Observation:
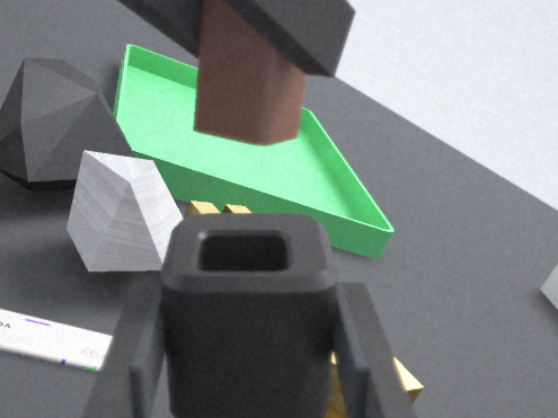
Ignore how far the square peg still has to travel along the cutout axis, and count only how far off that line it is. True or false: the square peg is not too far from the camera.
False
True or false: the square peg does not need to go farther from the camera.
True
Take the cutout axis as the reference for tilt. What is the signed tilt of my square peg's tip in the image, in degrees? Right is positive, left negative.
-6°
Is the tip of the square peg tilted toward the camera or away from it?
toward
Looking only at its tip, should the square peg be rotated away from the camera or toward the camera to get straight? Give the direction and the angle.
Away from the camera, 5°
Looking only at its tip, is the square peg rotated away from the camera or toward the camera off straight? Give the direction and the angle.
Toward the camera, 5°
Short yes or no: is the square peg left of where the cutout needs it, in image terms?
No
